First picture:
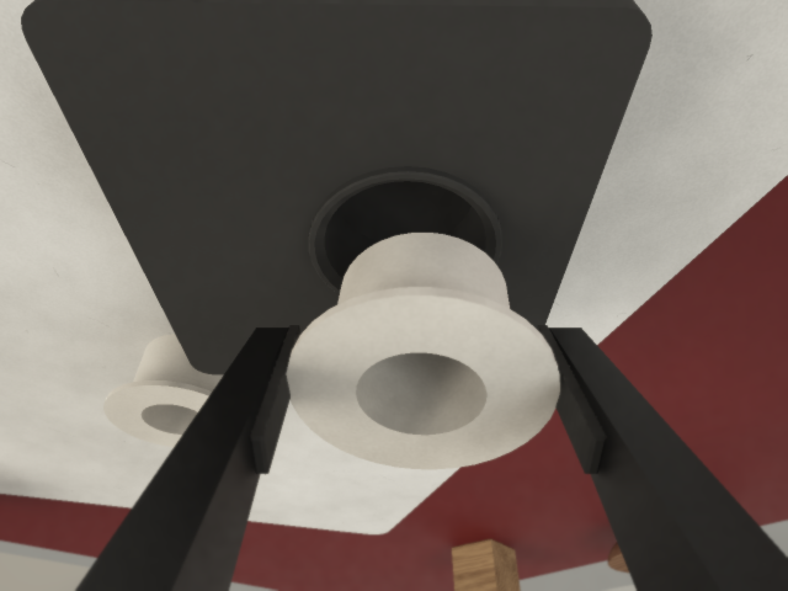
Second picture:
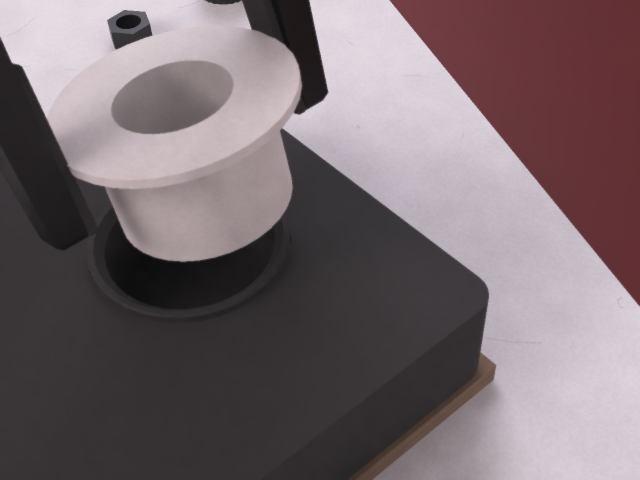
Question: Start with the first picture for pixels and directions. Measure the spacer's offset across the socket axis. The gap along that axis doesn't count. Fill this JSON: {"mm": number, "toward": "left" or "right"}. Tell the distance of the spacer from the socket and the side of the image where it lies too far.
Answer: {"mm": 3.6, "toward": "right"}
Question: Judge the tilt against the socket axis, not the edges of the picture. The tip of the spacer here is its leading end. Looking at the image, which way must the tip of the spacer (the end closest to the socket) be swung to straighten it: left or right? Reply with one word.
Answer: left
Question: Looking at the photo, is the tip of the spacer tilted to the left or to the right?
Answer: To the right.
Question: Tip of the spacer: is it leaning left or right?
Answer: Right.
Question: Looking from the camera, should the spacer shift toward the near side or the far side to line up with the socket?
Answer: Near side
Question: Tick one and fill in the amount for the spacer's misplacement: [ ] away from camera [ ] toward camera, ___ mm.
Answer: Away from camera, 3.8 mm
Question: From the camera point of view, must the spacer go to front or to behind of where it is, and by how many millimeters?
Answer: To front, 3.8 mm
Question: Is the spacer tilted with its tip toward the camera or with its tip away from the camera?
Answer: It's tilted 8.0° with its tip away from the camera.
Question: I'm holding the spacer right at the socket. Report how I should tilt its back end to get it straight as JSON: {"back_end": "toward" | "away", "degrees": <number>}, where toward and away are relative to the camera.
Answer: {"back_end": "away", "degrees": 8.0}
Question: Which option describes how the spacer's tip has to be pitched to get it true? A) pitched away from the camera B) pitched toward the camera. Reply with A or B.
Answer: B
